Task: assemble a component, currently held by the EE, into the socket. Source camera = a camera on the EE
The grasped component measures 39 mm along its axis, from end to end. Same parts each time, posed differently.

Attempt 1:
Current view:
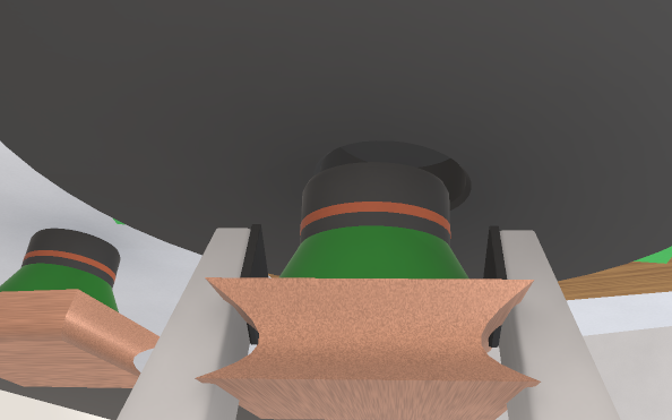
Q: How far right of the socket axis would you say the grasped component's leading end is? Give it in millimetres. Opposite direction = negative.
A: -2.9
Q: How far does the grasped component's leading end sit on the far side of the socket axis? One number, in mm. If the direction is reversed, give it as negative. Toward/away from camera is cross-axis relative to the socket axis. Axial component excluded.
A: 0.2
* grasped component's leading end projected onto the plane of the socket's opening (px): x=377, y=182
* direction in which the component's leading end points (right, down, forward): [0.01, -0.93, 0.37]

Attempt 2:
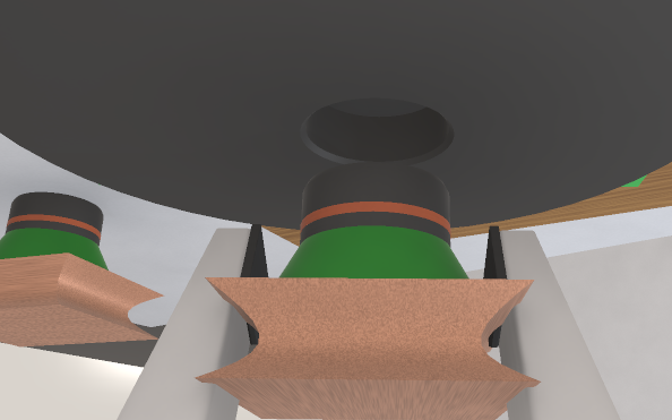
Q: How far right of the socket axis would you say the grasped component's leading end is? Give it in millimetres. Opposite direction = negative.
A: 0.0
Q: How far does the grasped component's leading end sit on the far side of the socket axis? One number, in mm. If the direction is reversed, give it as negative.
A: -0.1
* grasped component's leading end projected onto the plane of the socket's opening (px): x=377, y=136
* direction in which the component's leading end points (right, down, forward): [0.01, -0.93, 0.37]

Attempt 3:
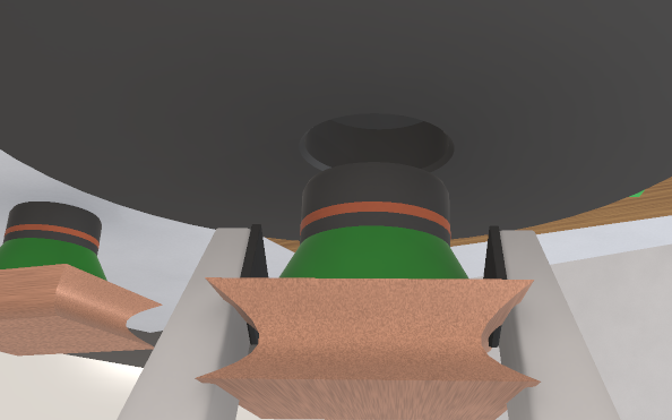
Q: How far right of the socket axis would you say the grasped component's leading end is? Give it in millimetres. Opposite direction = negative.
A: 0.0
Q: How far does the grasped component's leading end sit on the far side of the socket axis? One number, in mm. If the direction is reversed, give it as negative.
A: 0.0
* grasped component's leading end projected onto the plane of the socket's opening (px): x=376, y=150
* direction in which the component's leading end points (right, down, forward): [0.01, -0.93, 0.37]

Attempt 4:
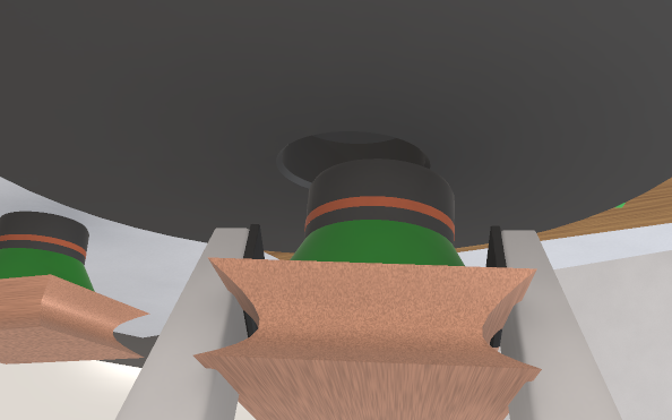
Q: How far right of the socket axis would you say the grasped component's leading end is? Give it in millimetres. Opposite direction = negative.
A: 5.5
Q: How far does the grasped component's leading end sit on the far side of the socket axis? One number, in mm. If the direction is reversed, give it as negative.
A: -1.3
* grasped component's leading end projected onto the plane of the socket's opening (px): x=382, y=164
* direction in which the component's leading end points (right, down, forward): [0.05, -0.90, 0.43]

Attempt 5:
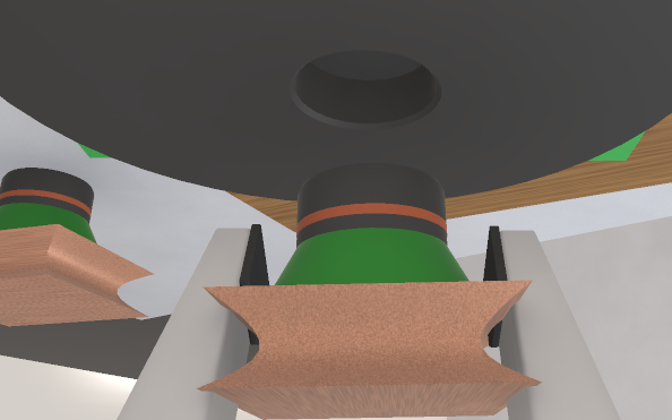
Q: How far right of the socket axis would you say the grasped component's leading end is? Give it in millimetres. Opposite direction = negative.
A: 1.5
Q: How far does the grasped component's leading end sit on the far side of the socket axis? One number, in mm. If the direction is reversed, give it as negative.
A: 1.9
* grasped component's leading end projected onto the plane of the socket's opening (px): x=373, y=98
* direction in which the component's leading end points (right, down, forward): [-0.02, -0.94, 0.35]

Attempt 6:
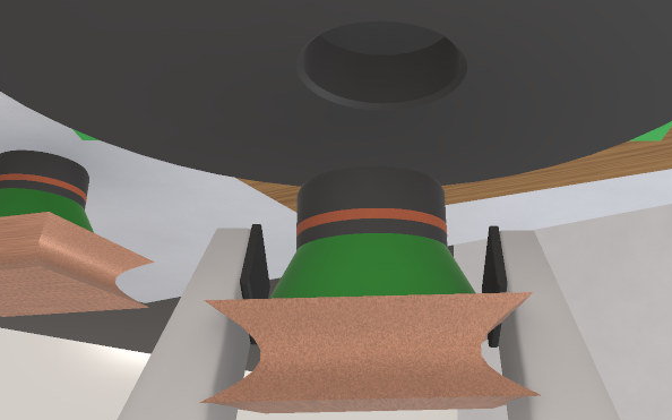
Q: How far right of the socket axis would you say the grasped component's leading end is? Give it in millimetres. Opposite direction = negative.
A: -1.6
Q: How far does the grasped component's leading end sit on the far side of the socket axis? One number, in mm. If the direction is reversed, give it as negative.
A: 15.6
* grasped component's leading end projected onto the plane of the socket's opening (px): x=372, y=112
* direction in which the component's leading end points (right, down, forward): [-0.02, -0.96, 0.30]
